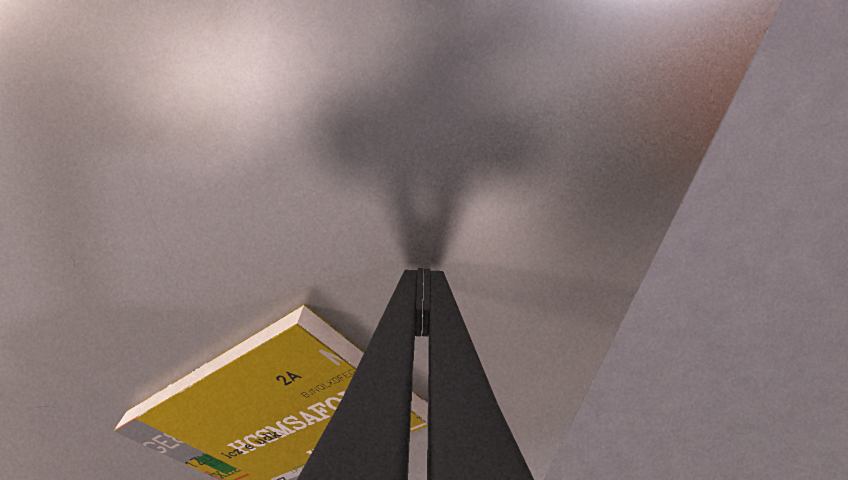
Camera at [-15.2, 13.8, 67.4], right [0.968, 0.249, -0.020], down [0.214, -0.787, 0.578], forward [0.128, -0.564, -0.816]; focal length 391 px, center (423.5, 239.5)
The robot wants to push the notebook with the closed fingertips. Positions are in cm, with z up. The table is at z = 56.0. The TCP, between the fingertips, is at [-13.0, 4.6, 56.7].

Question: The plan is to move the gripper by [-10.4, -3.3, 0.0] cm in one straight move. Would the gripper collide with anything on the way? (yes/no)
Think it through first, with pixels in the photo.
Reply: Path of the gripper's tip: [423, 281] to [134, 289]
Height above the table: 0.7 cm to 0.7 cm
Nothing is in the way.
Answer: no

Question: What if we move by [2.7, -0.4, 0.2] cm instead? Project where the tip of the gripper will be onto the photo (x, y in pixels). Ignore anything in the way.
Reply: [490, 307]

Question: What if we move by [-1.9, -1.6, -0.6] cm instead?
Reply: [365, 291]

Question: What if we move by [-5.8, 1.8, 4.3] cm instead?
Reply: [191, 296]

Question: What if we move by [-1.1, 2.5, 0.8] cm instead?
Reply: [408, 232]
